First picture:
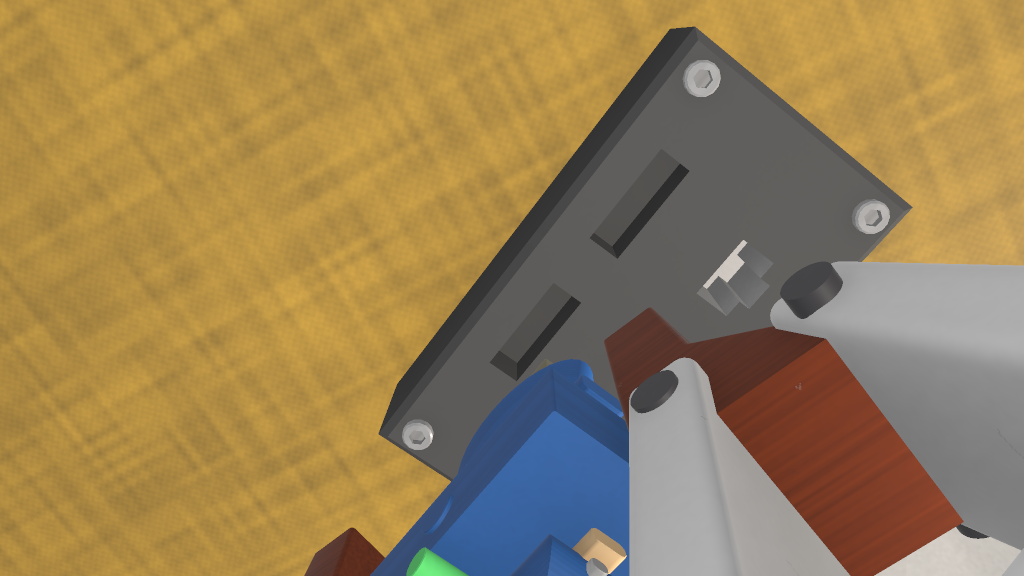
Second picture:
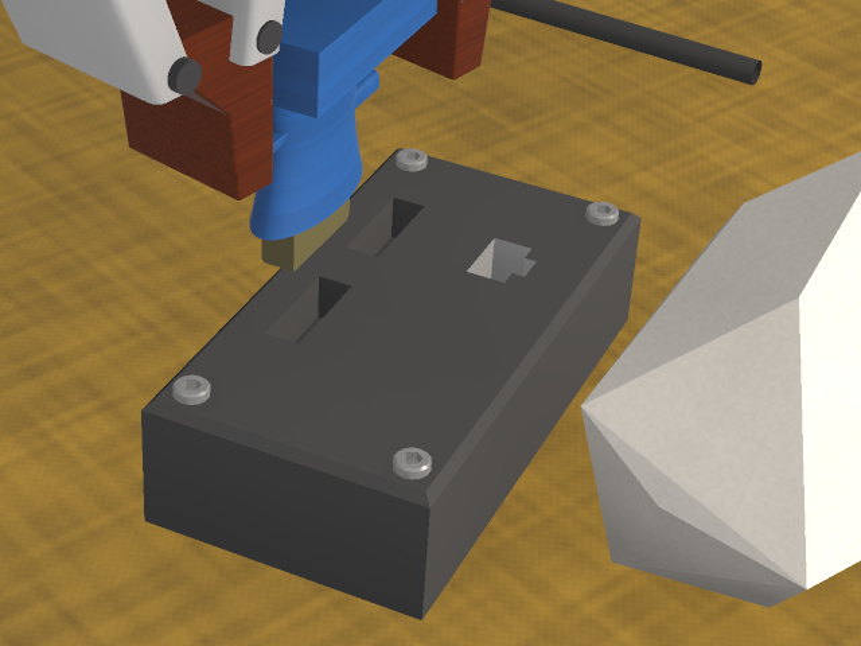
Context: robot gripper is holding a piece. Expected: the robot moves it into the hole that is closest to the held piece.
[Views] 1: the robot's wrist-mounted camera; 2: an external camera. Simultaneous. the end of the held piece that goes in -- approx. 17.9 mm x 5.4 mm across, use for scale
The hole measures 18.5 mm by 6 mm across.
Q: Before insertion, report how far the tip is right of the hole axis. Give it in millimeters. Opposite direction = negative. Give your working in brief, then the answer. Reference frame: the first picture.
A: Tip at (523, 408), hole at (534, 333)
Gap along the axis ≈ 16.9 mm
Pushed straight in, it lands at (524, 364)
Its miss has a component of 11.1 px left
Scale that way ≈ 5.7 px/mm
Offset = 11.1 / 5.7 = 1.9 mm
So: -1.9
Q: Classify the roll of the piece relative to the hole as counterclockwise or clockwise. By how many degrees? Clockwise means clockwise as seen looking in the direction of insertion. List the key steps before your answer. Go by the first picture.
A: Across its tip, its midline runs from (510, 398) to (536, 417)
Matched to the hole, that would run from (510, 399) to (536, 417)
So it's rolled about 1° clockwise
So: 1° clockwise
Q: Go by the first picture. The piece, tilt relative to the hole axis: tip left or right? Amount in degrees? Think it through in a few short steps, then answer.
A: Tip at (523, 408)
30 mm back along its center line: (523, 524)
If it were straight, that would be at (523, 524)
The difference has a component of 0.3 px right
At about 8.48 px/mm, that's 0.3 / 8.48 = 0.0 mm
Its tail end leans asin(0.0 / 30) = 0° that way
So: 0°
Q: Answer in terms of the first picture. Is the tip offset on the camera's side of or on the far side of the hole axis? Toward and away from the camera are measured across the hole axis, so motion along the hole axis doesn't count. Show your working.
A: The first picture: tip at (523, 408), hole at (534, 333)
The second picture: tip at (306, 240), hole at (309, 309)
Let g be the gap along the axis, d the offset away from the first picture's camera, and s the offset to the right in the first picture
s ≈ -1.9 mm
In the first picture it looks 11.6 mm out along the axis: 0.36 g + 0.93 d + 0.02 s = 11.6
In the second picture it looks 10.4 mm out along the axis: 0.82 g - 0.56 d + 0.11 s = 10.4
Solving: g = 17.0 mm, d = 5.9 mm
So: far side
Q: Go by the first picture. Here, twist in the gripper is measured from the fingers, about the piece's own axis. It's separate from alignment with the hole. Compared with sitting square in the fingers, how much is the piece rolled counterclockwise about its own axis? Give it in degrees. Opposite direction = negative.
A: 13
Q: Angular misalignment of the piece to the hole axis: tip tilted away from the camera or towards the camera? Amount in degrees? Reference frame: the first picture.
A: 0°
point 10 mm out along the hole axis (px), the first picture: (535, 355)
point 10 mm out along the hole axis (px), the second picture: (310, 256)
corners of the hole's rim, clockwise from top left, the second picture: (319, 276), (351, 286), (299, 344), (265, 333)
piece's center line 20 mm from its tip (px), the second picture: (309, 126)
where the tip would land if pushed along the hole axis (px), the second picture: (303, 331)
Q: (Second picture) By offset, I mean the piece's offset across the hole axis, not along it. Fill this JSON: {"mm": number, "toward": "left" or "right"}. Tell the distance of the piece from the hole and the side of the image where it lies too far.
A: {"mm": 0.8, "toward": "left"}
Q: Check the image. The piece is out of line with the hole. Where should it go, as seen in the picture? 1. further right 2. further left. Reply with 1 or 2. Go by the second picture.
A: 1
